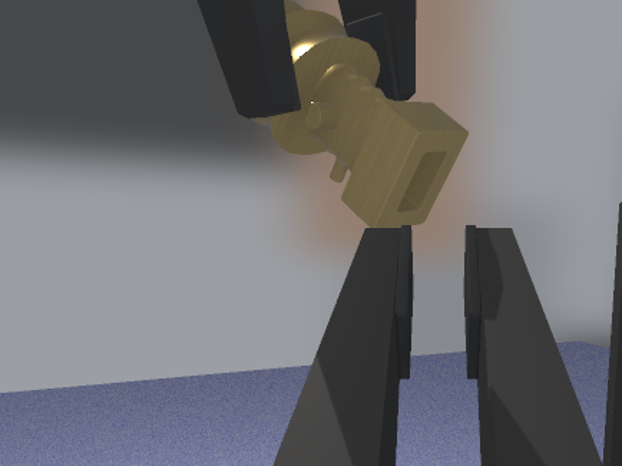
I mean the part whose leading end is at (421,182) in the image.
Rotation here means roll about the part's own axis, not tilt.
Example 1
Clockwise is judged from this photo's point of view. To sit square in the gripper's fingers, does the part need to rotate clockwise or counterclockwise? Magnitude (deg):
Counterclockwise, 6.0°
